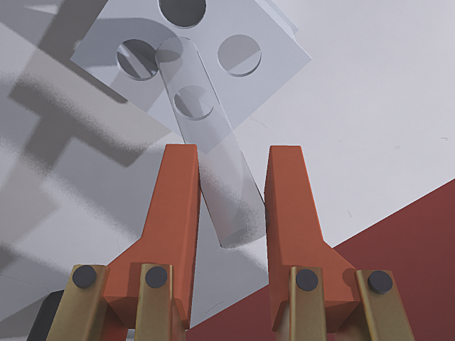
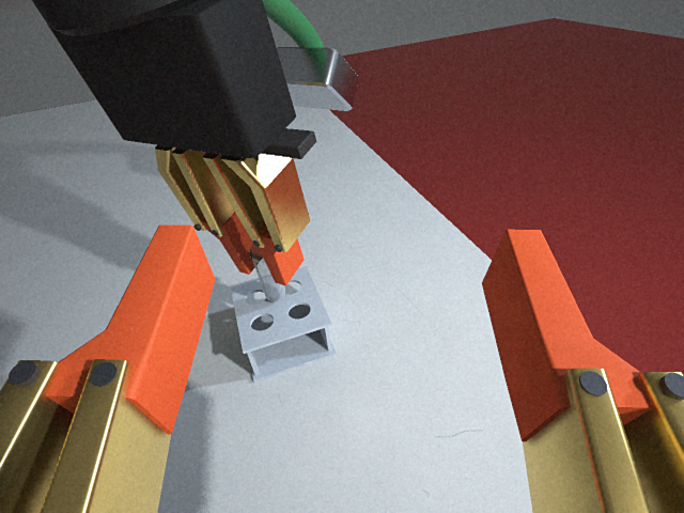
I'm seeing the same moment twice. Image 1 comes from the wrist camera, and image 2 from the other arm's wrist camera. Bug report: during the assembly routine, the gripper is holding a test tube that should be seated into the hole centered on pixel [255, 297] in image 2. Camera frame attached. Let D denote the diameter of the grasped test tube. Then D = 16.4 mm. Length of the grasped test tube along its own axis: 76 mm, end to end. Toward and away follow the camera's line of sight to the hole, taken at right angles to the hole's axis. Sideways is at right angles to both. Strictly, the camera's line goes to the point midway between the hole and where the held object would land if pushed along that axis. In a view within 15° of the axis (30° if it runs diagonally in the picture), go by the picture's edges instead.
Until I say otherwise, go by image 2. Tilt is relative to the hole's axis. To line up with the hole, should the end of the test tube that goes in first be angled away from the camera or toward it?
toward

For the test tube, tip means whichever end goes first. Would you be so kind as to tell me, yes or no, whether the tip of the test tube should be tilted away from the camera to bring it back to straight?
No

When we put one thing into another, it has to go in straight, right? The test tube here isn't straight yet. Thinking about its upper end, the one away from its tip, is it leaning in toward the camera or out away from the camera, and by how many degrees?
In toward the camera, 28.3 degrees.

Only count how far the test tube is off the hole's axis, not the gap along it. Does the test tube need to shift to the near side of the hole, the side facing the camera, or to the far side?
far

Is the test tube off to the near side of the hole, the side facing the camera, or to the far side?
near

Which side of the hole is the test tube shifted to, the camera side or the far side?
The camera side, 8.2 mm.

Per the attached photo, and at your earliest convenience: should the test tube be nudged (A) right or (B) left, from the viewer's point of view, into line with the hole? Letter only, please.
B
